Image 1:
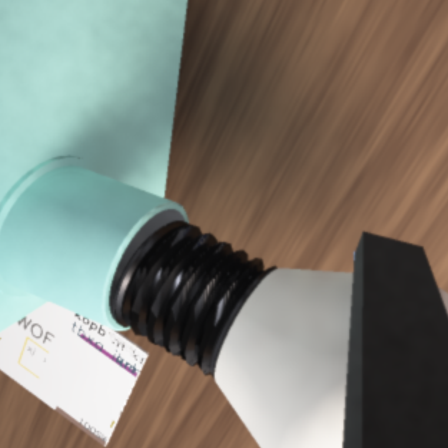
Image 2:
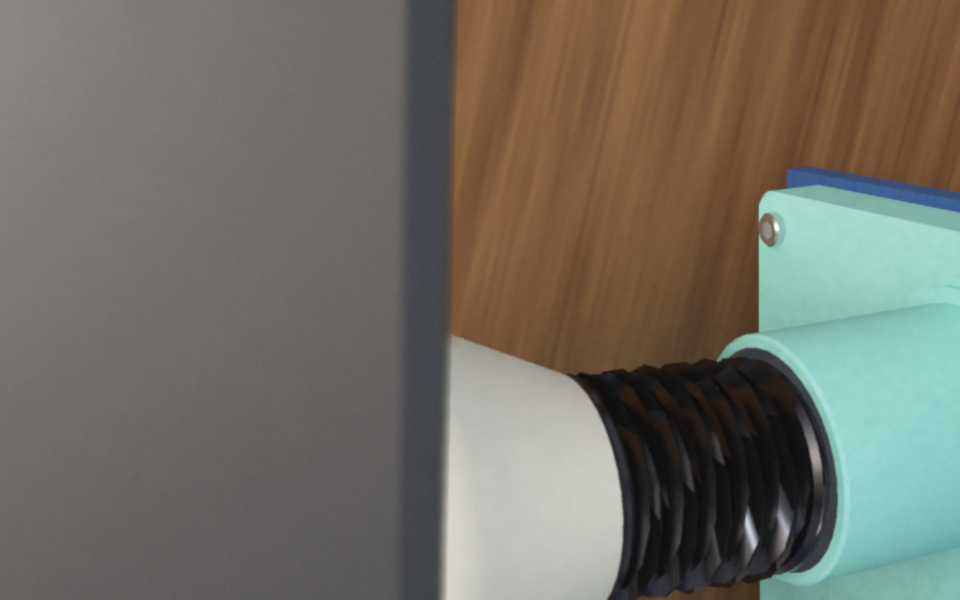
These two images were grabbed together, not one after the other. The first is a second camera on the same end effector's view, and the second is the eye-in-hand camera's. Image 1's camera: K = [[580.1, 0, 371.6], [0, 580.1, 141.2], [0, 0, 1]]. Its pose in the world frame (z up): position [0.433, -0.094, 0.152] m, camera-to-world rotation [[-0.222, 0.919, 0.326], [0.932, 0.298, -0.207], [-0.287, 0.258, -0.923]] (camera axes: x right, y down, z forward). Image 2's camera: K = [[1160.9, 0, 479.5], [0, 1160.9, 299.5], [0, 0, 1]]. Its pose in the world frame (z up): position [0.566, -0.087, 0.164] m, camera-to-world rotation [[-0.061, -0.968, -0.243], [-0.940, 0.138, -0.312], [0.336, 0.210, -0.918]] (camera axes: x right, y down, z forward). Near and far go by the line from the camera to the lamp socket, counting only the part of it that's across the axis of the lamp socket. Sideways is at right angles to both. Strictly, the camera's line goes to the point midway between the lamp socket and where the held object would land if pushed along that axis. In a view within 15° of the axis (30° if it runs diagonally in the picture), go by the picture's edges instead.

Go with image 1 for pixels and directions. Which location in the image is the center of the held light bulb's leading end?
(153, 270)

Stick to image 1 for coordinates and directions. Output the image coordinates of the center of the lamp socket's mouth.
(151, 265)

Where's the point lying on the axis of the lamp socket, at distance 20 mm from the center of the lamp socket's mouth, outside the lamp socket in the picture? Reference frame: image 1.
(230, 297)

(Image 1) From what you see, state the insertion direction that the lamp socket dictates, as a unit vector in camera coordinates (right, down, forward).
[-0.93, -0.30, 0.21]

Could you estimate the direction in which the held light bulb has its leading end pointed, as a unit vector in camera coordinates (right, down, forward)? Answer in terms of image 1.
[-0.89, -0.39, 0.22]

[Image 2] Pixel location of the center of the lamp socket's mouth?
(767, 459)

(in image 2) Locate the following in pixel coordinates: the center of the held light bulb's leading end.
(763, 464)

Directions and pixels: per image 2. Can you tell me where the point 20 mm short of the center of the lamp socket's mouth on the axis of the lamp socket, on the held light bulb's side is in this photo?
(614, 491)

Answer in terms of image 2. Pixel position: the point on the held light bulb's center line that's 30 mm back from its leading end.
(529, 496)

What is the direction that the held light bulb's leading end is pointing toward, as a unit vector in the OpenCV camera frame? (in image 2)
[0.92, -0.06, 0.38]

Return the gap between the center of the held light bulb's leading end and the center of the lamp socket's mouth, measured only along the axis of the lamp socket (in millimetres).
1 mm

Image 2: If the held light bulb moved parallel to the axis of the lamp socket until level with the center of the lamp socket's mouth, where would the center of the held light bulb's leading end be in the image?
(773, 462)

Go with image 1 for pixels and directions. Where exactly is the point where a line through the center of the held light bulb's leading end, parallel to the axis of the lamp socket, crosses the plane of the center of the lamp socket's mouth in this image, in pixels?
(147, 268)

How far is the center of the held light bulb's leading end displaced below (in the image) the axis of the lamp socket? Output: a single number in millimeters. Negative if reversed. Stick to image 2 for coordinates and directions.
1

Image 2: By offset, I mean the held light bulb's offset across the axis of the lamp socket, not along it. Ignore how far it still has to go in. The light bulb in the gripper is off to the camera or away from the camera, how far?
To the camera, 1 mm.

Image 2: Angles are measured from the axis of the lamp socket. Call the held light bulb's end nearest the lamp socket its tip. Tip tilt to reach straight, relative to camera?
5° toward the camera.

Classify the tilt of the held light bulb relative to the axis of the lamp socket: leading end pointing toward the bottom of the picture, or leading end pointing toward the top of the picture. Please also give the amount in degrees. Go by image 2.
Down, 3°

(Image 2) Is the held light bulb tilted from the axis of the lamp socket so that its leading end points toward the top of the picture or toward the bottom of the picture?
Down

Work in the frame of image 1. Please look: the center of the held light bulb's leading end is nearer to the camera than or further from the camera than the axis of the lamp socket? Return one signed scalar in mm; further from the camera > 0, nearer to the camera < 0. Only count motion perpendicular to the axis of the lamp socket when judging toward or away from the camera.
-1

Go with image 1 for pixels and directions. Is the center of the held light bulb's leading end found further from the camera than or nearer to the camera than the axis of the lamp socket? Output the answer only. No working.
Nearer

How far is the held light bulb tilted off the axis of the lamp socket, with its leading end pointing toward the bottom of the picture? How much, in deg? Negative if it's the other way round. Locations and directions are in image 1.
-6

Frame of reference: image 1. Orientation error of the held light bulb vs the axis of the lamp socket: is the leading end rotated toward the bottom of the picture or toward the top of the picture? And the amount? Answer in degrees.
Up, 6°
